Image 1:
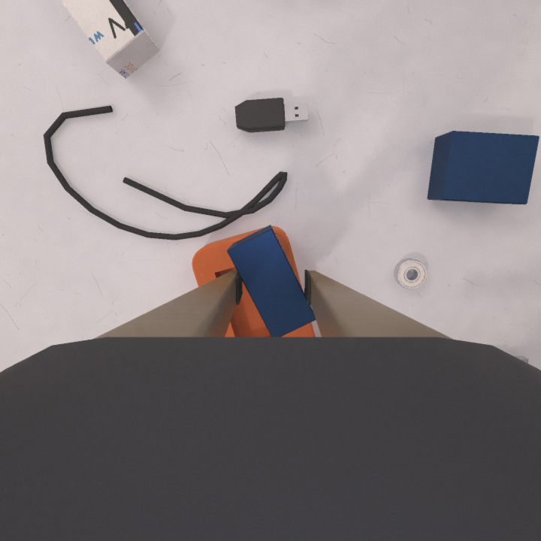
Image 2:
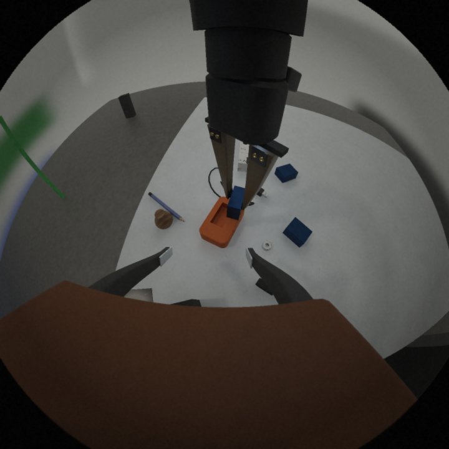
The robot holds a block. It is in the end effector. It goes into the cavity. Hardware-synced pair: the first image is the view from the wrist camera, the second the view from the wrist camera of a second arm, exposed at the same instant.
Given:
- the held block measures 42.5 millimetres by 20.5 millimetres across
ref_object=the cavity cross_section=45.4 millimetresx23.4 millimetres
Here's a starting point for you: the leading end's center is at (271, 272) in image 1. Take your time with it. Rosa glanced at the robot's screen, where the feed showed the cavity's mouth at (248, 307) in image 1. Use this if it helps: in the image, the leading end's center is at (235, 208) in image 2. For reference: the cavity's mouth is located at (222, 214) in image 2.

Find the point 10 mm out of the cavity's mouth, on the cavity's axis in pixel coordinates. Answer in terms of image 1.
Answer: (247, 313)

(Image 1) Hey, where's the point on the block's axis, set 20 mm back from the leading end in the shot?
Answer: (272, 280)

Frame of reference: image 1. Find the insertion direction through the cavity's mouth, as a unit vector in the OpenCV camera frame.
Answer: [0.00, -0.21, 0.98]

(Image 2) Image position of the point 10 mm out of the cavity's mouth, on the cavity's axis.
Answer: (222, 211)

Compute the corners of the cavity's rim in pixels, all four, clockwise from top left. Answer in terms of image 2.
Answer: (222, 202), (234, 207), (222, 227), (210, 222)

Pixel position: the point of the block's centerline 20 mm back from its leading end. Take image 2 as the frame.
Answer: (236, 201)

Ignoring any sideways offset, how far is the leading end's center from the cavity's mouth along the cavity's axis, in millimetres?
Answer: 8.3 mm

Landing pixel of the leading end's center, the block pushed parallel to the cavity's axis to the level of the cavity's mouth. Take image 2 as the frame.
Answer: (235, 211)

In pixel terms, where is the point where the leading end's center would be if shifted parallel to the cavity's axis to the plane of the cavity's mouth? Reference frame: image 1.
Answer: (271, 269)

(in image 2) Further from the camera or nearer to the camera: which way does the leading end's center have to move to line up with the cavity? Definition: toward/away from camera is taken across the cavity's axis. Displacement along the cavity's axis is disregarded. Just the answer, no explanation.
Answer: Nearer

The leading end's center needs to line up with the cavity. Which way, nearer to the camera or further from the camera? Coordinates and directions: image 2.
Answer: Nearer

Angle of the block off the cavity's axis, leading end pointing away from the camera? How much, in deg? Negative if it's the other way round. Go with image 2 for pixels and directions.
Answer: 0

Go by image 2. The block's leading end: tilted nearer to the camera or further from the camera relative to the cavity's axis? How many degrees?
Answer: 0°

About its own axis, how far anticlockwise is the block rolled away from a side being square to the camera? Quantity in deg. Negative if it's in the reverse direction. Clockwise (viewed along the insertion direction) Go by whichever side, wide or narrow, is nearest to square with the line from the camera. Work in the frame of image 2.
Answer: -7

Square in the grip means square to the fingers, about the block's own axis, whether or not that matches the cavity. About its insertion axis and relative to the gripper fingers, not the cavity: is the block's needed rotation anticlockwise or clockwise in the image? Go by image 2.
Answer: clockwise

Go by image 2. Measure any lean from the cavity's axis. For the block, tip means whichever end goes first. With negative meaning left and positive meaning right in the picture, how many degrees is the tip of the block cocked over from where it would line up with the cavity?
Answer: -2°

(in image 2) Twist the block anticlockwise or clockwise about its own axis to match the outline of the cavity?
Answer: Clockwise

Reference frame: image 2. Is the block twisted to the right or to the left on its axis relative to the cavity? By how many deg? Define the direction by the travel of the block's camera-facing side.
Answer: 11° right

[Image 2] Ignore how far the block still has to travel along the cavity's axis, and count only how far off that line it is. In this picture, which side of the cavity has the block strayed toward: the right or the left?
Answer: It has strayed toward the right.
